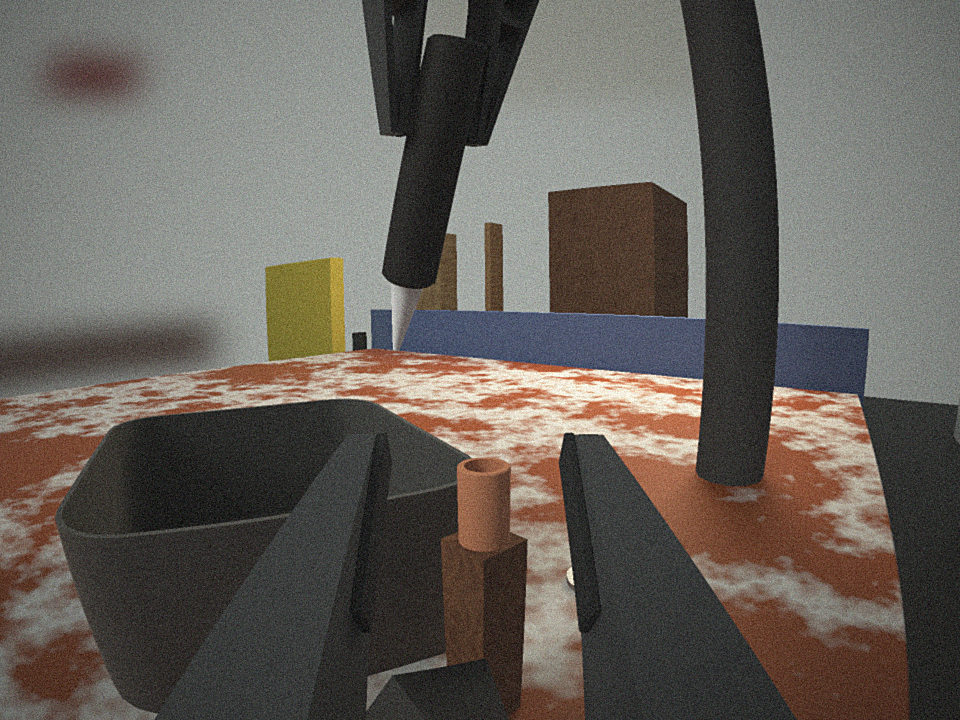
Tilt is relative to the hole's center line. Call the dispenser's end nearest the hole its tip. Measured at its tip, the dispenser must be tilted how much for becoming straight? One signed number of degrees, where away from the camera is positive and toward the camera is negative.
-22°

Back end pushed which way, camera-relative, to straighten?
Away from the camera.

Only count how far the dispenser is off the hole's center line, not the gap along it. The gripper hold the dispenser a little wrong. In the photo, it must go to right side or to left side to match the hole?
Right side

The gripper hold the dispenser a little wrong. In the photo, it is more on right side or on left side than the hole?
Left side

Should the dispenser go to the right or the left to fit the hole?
It should go to the right.

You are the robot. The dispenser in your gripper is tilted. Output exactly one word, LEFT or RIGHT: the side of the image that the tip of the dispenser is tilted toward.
LEFT

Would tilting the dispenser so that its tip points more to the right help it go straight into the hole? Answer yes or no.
yes

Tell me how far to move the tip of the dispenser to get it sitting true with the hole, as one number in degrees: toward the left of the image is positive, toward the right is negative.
-12°

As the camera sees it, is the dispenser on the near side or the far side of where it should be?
the near side

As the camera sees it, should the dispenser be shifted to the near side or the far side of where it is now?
the far side
